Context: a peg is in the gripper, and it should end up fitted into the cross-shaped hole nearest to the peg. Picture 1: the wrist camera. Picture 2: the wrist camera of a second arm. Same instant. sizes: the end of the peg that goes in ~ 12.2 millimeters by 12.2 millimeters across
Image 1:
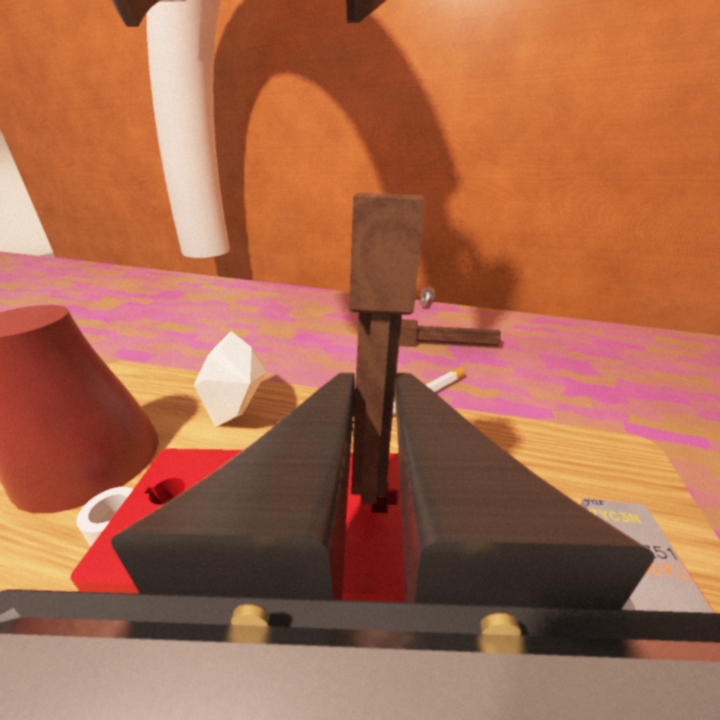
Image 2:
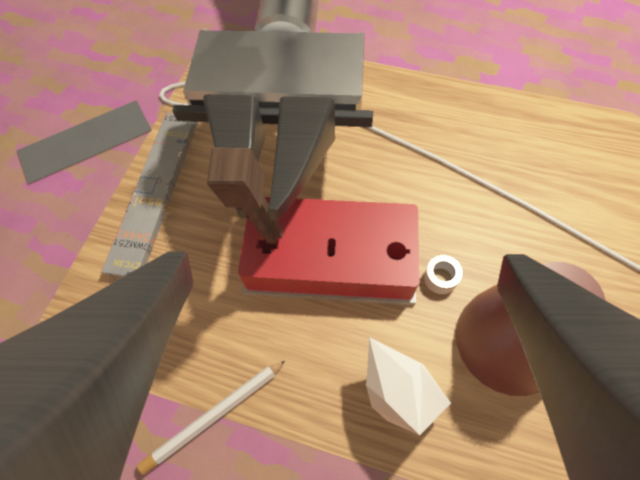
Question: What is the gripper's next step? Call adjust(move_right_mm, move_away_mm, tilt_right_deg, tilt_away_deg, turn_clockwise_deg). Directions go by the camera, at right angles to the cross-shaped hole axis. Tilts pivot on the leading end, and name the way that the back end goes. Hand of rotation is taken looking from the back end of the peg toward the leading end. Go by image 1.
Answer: adjust(4.1, 3.7, -3, -9, 0)
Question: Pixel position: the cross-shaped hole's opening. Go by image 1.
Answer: (379, 496)
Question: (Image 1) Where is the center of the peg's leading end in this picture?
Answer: (368, 492)
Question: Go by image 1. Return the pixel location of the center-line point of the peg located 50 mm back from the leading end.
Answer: (377, 359)
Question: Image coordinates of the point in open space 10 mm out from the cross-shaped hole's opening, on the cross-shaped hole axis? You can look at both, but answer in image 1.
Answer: (379, 477)
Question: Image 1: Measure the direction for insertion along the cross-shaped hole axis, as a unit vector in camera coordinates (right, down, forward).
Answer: [0.02, 0.87, 0.50]
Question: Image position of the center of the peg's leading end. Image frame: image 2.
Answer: (273, 234)
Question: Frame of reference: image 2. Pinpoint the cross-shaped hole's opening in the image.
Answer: (267, 243)
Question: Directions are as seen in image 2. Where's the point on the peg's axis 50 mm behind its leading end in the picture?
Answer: (253, 204)
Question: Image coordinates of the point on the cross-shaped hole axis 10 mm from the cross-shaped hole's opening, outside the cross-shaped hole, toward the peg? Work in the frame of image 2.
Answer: (265, 236)
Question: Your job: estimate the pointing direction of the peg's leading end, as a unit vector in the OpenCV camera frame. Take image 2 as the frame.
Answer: [0.10, 0.31, 0.95]
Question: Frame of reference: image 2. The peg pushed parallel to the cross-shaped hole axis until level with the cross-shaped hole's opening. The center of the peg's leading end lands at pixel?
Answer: (274, 238)
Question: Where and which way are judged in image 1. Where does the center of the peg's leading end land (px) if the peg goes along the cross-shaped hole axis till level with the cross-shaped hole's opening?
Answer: (368, 504)
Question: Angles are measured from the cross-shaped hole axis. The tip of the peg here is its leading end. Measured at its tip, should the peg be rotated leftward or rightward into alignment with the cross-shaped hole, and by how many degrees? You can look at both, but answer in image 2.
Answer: Leftward, 6°
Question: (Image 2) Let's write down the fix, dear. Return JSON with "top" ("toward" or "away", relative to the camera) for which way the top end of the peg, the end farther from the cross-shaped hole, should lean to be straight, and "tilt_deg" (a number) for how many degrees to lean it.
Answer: {"top": "away", "tilt_deg": 7}
